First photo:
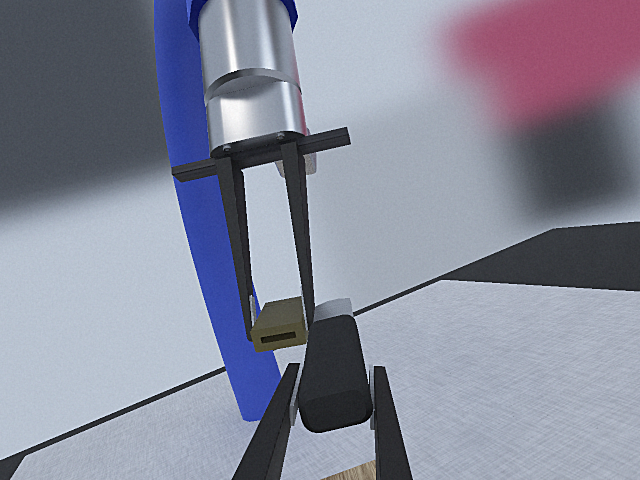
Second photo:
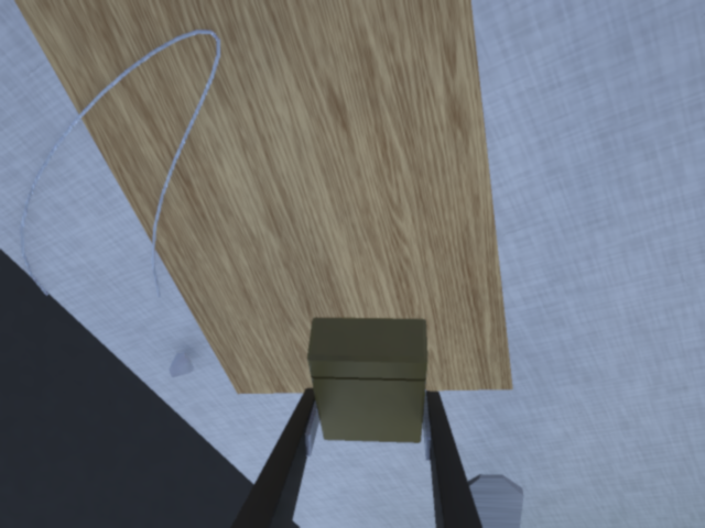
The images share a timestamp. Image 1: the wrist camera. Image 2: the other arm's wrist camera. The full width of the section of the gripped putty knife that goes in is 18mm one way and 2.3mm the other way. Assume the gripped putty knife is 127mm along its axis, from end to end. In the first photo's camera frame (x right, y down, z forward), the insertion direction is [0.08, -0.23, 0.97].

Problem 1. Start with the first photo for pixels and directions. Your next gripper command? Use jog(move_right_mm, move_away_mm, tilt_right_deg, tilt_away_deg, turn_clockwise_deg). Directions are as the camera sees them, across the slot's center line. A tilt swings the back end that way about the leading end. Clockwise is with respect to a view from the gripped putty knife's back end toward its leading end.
jog(-22.5, 29.0, -1, 9, 2)
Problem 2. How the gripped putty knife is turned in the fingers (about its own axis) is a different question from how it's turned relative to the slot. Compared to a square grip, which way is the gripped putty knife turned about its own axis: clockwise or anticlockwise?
Anticlockwise
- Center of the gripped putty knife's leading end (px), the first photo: (333, 300)
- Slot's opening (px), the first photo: (278, 337)
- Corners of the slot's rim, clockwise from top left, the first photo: (260, 337), (294, 331), (296, 337), (261, 343)
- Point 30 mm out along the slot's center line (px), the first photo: (267, 364)
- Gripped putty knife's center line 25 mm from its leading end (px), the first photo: (333, 312)
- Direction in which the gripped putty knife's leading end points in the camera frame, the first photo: [0.02, -0.10, 1.00]
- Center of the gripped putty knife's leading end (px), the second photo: (491, 476)
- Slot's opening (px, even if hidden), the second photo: (372, 420)
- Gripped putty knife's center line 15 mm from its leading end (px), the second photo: (490, 503)
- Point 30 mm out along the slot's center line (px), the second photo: (374, 463)
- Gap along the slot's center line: 1.1 mm
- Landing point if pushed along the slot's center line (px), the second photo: (491, 474)
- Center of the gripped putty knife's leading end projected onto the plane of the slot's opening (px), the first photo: (333, 300)
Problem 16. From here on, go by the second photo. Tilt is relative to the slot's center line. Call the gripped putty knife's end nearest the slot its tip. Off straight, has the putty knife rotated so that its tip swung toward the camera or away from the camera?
Away from the camera
